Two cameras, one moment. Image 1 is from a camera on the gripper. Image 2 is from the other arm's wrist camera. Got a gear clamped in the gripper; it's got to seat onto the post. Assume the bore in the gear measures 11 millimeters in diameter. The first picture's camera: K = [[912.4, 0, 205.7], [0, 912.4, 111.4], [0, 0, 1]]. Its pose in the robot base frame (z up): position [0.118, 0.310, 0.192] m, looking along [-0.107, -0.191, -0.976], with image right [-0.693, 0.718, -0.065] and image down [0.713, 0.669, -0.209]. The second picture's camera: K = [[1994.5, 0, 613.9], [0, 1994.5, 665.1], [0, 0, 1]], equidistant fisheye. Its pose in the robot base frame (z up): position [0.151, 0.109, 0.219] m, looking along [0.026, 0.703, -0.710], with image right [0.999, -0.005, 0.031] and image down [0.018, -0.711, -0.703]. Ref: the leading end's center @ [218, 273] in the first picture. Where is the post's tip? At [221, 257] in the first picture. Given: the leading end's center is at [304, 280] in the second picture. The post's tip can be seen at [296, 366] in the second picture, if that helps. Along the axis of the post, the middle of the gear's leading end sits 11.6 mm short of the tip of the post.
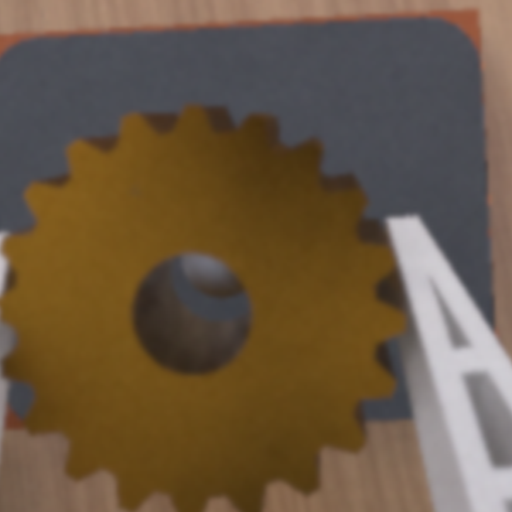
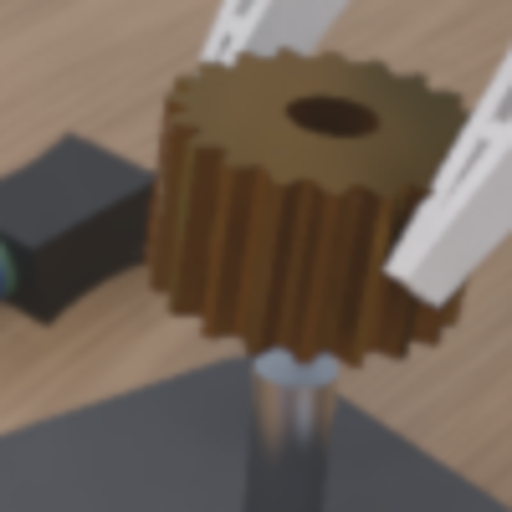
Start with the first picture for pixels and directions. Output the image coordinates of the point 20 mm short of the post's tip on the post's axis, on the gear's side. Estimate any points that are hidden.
[214, 286]
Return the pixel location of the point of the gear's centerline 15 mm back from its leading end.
[201, 300]
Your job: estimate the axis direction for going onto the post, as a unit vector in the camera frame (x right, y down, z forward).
[0.06, 0.01, 1.00]
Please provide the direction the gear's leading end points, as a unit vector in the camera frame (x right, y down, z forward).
[0.13, 0.00, 0.99]
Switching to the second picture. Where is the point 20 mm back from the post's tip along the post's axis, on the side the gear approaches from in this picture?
[312, 217]
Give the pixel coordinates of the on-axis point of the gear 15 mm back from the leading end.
[323, 168]
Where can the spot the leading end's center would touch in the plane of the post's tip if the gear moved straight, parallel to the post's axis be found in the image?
[296, 365]
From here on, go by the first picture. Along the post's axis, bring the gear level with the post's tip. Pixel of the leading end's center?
[222, 258]
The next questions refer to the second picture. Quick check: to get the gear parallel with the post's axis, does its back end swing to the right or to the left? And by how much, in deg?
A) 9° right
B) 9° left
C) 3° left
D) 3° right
C
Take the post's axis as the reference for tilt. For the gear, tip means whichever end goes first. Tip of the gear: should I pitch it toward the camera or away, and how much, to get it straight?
Toward, 3°
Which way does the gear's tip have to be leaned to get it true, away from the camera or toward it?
Toward
